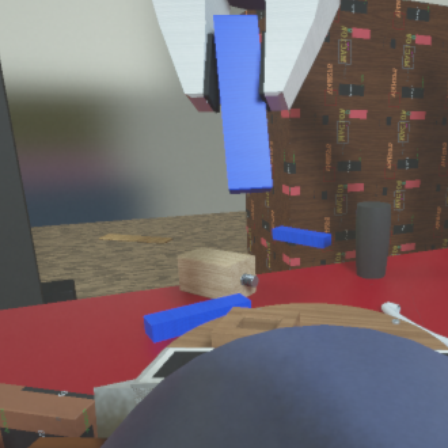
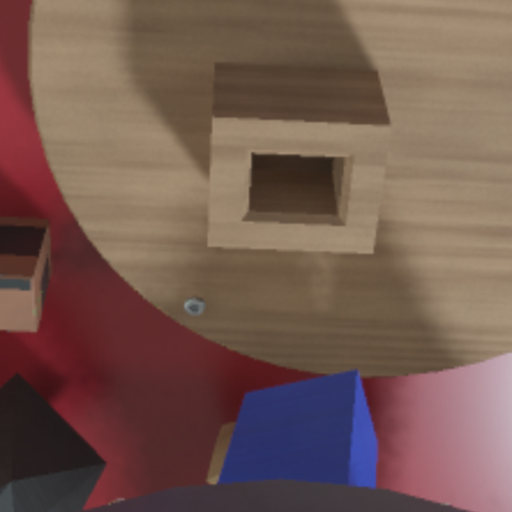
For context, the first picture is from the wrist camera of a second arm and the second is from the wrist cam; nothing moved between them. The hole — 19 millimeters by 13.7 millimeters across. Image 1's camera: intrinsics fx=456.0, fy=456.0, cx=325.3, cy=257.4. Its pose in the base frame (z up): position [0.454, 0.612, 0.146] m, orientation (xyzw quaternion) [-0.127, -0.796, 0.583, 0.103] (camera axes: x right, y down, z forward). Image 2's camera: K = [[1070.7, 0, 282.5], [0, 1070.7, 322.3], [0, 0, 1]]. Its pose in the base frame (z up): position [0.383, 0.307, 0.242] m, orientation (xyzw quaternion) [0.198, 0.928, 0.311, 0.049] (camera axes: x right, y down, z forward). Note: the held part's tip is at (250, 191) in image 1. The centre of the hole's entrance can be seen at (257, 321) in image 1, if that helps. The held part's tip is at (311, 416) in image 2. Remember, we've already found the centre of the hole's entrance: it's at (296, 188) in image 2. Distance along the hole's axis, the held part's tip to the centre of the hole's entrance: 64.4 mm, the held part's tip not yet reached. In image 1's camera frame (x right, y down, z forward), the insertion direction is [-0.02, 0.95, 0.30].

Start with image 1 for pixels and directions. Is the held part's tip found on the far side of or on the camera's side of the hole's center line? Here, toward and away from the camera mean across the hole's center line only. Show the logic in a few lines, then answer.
Image 1: tip at (250, 191), hole at (257, 321)
Image 2: tip at (311, 416), hole at (296, 188)
Let g be the gap along the axis, d the offset away from image 1's camera, and s the offset to the right in image 1
s ≈ -1.3 mm
In image 1 it looks 56.2 mm out along the axis: 0.9 g + 0.43 d = 56.2
In image 2 it looks 36.1 mm out along the axis: 0.5 g - 0.86 d - 0.14 s = 36.1
Solving: g = 64.5 mm, d = -4.3 mm
Answer: Camera's side
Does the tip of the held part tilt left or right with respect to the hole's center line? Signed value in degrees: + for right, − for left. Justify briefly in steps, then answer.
Tip at (250, 191)
50 mm back along its center line: (240, 76)
If it were straight, that would be at (246, 66)
The difference has a component of 6.9 px left
At about 2.44 px/mm, that's 6.9 / 2.44 = 2.8 mm
Its rear end leans asin(2.8 / 50) = 3° that way, so its tip points right
Answer: 3
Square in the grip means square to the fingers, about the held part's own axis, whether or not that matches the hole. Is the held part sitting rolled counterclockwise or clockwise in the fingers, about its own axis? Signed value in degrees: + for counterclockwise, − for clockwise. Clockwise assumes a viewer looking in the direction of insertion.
16
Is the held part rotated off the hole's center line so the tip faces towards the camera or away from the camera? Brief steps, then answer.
If it were straight, the held part would be seen about 81° from end-on
It's seen about 98° from end-on
Its rear end leans 98 - 81 = 17° away from the camera, so its tip points towards the camera
Answer: Towards
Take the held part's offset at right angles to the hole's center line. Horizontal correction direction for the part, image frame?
right
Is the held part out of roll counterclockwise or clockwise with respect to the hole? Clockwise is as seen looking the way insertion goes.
Counterclockwise
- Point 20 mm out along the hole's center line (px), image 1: (256, 283)
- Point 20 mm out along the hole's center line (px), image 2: (300, 240)
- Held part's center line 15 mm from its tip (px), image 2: (304, 460)
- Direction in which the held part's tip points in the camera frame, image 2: [0.10, -0.35, 0.93]
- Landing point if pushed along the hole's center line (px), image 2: (295, 209)
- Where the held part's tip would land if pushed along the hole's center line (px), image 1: (254, 326)
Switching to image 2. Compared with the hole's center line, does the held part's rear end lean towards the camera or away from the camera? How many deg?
Towards, 17°
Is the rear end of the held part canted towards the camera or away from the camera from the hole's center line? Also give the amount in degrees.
Towards, 17°
